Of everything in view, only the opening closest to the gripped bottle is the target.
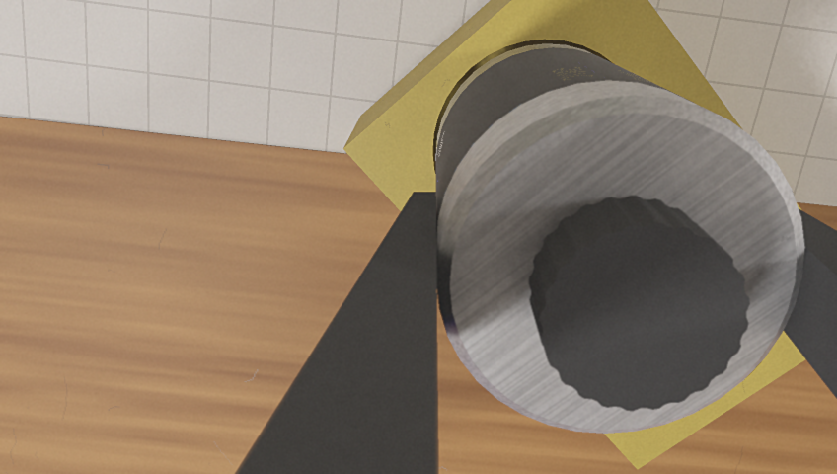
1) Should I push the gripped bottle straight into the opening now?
Yes. It's lined up and straight, so push it straight in.
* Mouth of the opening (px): (540, 150)
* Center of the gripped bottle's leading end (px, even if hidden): (540, 151)
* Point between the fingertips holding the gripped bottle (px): (584, 223)
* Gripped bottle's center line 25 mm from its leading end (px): (556, 177)
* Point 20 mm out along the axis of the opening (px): (552, 169)
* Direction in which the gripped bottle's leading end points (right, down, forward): [0.02, -0.34, 0.94]
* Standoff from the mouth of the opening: 1 mm
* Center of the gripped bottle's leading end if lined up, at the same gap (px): (540, 151)
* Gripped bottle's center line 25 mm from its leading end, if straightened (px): (556, 177)
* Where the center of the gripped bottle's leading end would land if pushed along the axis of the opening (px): (540, 150)
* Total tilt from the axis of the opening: 0°
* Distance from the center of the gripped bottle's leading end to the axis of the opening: 0 mm
